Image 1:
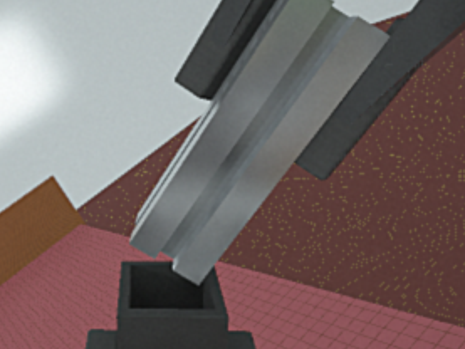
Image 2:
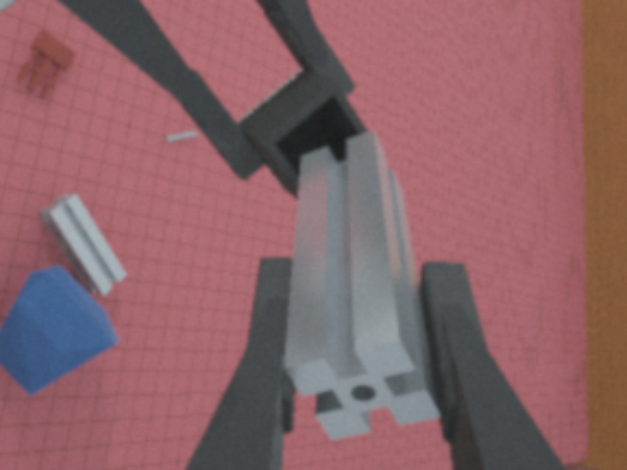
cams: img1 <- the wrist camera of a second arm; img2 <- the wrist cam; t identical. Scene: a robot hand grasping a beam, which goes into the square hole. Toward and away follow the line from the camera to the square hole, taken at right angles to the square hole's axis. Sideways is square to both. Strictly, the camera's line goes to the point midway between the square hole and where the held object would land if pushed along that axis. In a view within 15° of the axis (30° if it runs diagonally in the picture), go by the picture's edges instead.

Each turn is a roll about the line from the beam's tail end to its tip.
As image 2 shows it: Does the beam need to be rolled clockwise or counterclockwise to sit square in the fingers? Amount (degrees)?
Clockwise, 24 deg
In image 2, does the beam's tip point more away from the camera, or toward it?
Away
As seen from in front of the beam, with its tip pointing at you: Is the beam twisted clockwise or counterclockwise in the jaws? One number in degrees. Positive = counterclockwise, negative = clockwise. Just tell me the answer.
-24
